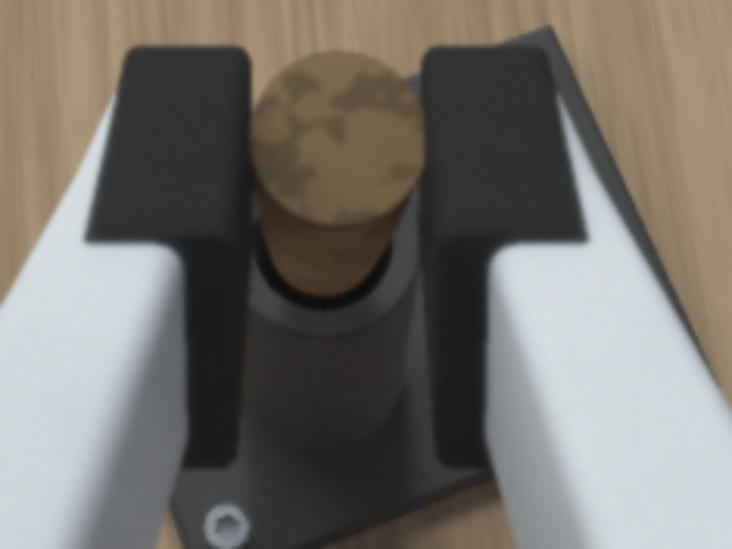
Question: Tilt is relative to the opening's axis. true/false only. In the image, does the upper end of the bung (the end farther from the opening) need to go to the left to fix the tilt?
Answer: true

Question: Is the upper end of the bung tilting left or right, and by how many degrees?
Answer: Right, 2 degrees

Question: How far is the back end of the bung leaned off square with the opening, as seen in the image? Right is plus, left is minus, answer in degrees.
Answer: 2°

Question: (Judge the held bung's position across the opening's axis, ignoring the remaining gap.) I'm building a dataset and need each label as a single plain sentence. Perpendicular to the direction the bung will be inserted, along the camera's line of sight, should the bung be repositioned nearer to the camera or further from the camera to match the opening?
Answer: It should be repositioned further from the camera.

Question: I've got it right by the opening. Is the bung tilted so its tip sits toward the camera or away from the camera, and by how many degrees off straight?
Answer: Tip away from the camera, 5°

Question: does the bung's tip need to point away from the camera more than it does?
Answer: no

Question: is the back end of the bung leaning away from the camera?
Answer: no
